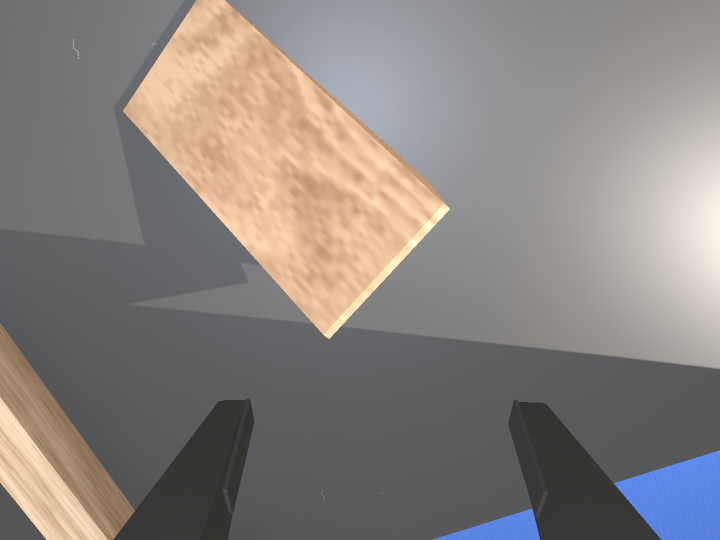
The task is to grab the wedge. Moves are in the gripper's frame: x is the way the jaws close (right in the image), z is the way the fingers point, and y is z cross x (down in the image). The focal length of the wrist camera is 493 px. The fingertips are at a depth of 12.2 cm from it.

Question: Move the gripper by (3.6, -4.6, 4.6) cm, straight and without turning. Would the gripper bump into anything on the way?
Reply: Yes.
